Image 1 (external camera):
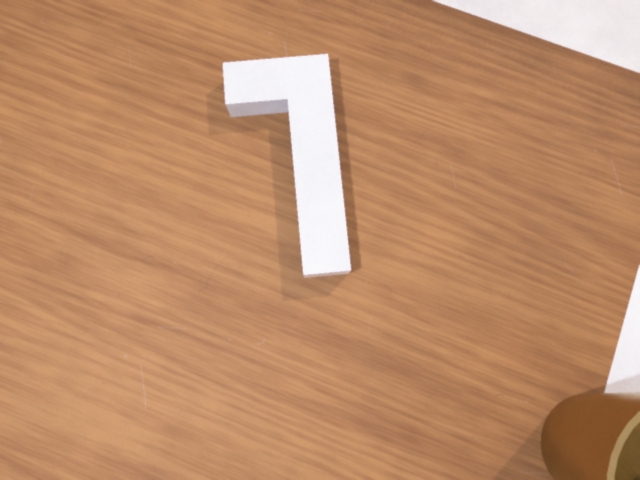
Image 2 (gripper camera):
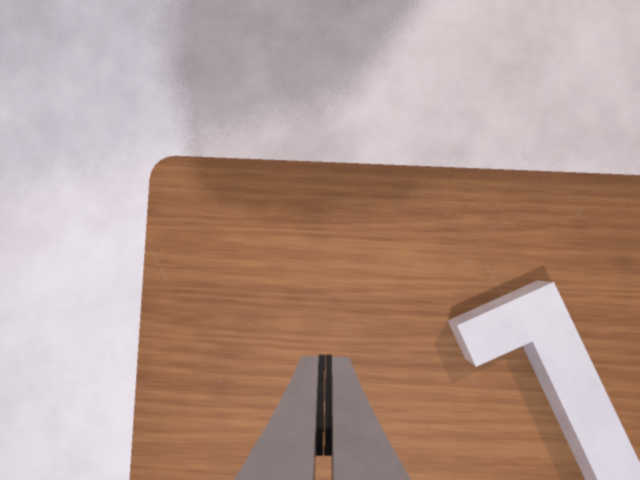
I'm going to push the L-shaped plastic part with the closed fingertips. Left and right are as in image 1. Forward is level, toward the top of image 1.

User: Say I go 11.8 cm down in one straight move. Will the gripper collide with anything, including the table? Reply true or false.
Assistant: false
